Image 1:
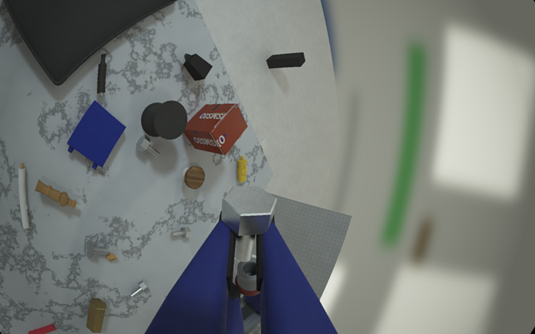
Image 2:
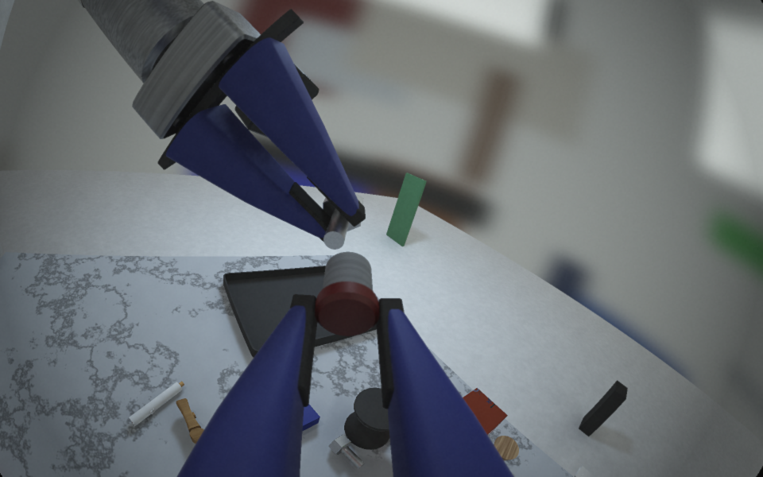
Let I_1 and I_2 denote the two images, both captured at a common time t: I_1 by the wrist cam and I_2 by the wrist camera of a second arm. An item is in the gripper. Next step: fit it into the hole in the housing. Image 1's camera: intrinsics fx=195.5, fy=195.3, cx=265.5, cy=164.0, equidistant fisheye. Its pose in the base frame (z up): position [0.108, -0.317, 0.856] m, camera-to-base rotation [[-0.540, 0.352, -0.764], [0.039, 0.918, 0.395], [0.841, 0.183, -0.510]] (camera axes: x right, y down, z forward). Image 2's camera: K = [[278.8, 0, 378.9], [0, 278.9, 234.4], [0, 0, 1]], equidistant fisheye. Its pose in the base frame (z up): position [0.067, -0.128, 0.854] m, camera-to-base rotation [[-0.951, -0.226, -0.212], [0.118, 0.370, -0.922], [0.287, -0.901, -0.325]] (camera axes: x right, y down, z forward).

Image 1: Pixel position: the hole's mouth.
x=251, y=267
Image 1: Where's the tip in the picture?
x=243, y=255
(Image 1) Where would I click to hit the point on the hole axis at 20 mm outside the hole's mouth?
x=253, y=249
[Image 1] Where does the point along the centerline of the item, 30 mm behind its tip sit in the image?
x=248, y=211
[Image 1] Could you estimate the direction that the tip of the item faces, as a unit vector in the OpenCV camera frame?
[-0.15, 0.90, 0.41]
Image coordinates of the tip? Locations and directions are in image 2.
x=333, y=240
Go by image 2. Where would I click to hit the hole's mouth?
x=348, y=270
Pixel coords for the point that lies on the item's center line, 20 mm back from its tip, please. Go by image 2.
x=340, y=219
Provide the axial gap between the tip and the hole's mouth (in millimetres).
20.1 mm
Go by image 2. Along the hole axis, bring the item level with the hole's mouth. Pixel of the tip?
x=330, y=269
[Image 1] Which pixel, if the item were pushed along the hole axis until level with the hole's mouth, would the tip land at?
x=242, y=273
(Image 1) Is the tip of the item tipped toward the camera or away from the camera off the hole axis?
Toward
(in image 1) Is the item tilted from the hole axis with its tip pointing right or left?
Left
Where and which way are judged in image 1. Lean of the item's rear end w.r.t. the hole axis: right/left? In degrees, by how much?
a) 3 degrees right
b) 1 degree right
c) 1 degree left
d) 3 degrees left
a
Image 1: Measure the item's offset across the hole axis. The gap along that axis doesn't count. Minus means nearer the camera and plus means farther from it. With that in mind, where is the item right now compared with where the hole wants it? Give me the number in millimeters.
-4.5 mm
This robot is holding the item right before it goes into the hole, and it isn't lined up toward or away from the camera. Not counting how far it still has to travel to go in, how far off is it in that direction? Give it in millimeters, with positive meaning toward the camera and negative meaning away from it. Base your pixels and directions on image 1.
+4.5 mm
